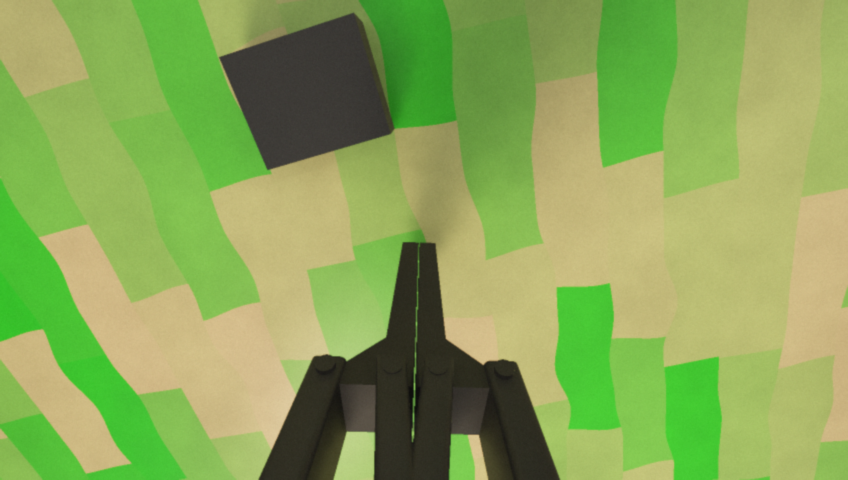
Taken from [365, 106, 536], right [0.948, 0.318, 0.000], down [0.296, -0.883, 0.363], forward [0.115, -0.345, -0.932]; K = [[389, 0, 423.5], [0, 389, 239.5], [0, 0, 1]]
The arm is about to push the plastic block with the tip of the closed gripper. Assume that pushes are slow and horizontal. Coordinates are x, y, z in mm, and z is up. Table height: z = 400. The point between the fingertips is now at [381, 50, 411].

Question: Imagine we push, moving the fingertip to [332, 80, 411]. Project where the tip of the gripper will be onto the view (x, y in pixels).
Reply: [299, 137]

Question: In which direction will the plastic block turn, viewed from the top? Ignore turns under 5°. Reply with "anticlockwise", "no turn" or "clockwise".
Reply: clockwise

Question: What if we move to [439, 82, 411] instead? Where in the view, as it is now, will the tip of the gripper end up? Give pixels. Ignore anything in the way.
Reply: [606, 233]

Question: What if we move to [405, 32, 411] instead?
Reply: [463, 324]
